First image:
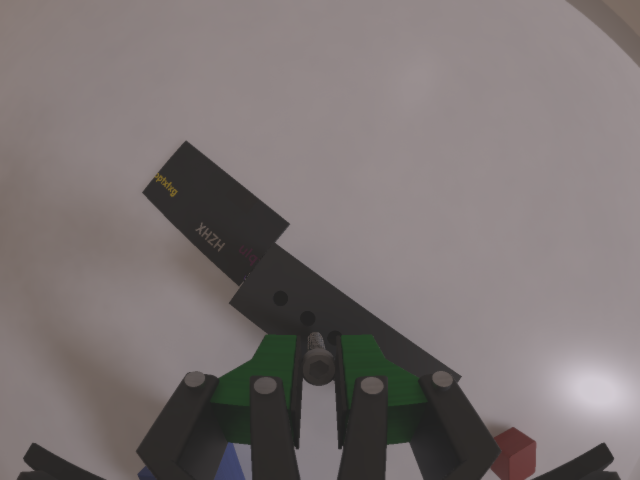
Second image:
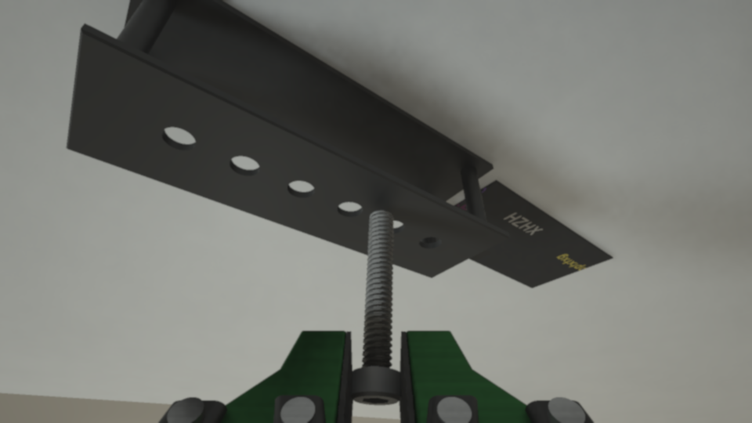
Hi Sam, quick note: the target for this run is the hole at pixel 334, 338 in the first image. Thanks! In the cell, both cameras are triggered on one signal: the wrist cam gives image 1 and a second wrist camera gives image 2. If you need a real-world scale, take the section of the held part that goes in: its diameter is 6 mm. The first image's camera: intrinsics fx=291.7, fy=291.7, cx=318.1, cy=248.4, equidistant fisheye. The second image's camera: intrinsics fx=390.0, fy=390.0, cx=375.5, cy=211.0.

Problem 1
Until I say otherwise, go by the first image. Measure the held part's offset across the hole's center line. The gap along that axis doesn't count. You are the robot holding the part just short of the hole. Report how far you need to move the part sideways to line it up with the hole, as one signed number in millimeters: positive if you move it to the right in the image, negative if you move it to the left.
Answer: +7.8 mm

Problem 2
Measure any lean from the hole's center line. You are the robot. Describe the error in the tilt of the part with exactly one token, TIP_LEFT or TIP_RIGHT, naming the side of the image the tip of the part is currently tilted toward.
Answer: TIP_LEFT
